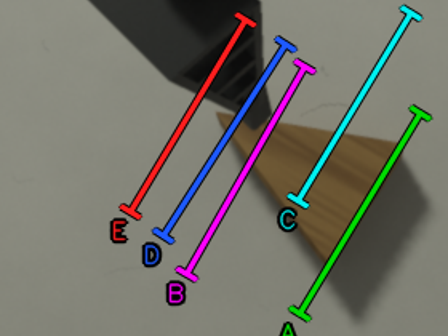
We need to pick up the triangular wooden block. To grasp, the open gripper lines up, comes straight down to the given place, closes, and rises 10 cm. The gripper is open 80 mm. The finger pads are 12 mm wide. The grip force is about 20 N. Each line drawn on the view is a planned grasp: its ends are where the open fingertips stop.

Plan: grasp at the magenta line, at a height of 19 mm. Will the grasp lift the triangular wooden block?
No.
